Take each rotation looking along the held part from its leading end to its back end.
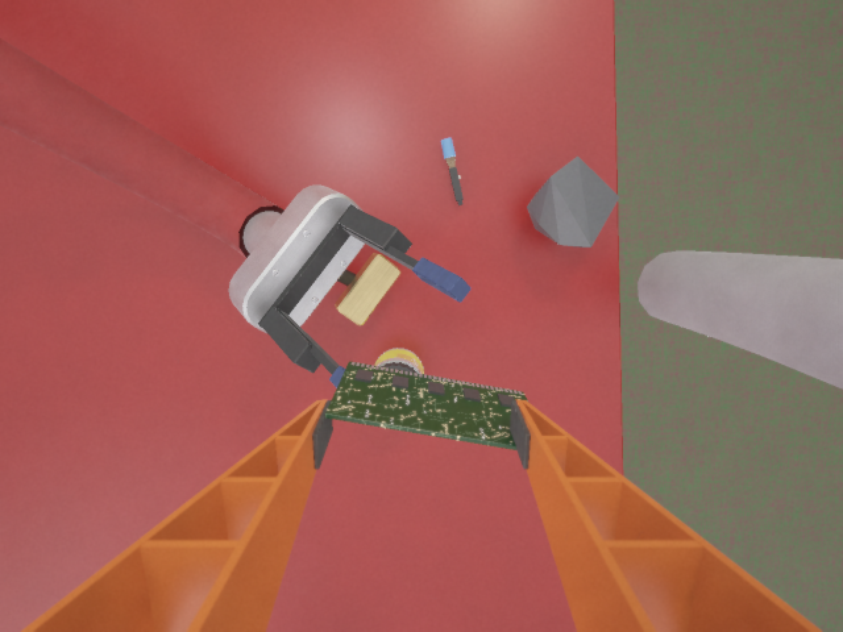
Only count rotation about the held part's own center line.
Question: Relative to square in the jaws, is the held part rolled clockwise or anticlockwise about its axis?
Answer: anticlockwise
